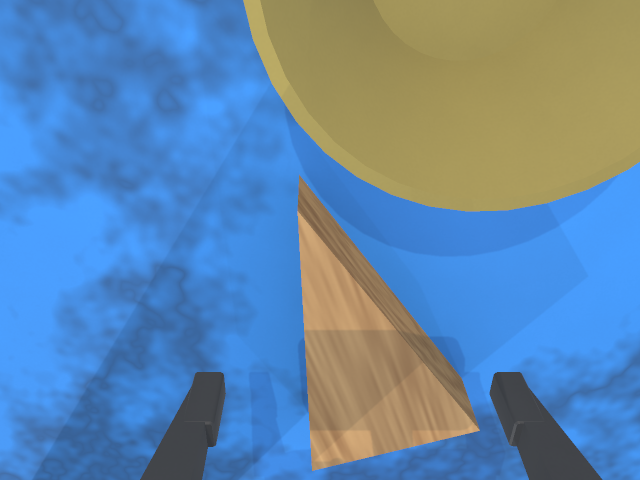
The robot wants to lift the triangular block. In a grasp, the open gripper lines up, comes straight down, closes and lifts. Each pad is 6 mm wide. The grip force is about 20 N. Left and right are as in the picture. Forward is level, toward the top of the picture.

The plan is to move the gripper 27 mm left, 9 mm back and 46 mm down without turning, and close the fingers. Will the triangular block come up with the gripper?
No

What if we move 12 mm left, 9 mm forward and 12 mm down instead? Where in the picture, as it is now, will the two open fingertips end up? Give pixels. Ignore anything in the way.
[187, 334] and [444, 334]

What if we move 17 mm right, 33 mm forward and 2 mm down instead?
[278, 285] and [570, 286]

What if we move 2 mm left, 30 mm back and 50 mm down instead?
[244, 349] and [437, 349]

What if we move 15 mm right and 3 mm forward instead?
[276, 374] and [543, 374]

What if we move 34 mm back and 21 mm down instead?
[241, 410] and [458, 410]

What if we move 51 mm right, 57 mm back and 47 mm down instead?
[376, 403] and [558, 402]
